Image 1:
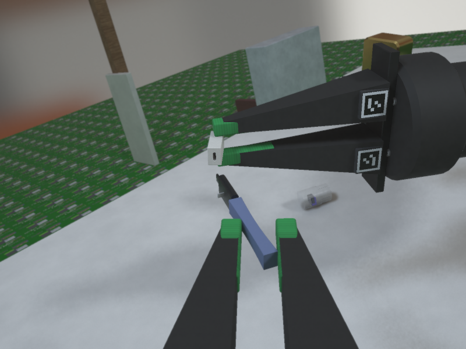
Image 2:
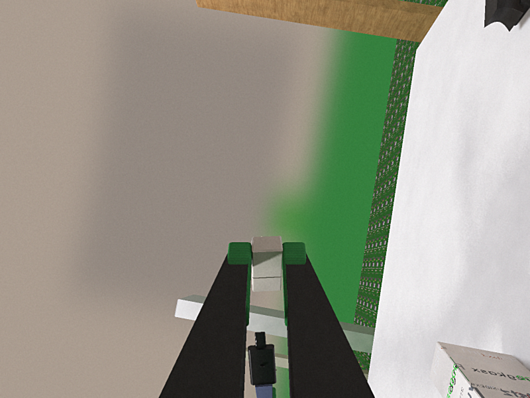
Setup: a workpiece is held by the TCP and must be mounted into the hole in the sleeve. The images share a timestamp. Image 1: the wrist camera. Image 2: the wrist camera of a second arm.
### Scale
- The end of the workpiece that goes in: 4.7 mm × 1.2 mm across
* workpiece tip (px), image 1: x=217, y=177
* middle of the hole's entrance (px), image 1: x=214, y=156
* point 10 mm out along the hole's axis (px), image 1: x=212, y=164
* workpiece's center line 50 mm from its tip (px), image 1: x=255, y=236
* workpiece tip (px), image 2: x=259, y=332
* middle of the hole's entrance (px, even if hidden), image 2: x=266, y=283
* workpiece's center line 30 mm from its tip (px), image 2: x=264, y=389
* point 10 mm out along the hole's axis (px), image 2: x=265, y=299
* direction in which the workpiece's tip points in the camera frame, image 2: [-0.06, -0.95, -0.32]
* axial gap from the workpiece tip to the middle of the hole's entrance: 2.84 cm
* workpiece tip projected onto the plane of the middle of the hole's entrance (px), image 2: x=260, y=291
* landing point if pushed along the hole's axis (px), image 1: x=221, y=152
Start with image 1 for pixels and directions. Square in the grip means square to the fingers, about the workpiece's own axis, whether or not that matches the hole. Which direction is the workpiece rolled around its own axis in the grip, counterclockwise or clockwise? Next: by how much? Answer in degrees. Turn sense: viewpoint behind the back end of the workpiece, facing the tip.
clockwise, 1 degree
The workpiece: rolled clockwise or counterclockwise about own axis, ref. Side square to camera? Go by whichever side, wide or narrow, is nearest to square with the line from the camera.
clockwise
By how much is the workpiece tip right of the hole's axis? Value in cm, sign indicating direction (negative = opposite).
0.33
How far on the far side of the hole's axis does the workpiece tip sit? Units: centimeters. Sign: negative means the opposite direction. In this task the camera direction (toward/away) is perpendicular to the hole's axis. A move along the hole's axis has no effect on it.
-0.33
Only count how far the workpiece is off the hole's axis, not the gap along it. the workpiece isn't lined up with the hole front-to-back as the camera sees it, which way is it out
forward, toward the camera
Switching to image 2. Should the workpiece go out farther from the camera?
Yes
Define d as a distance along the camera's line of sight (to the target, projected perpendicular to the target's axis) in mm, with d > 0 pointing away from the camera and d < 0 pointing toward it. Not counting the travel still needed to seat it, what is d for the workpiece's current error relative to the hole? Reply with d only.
-4.0
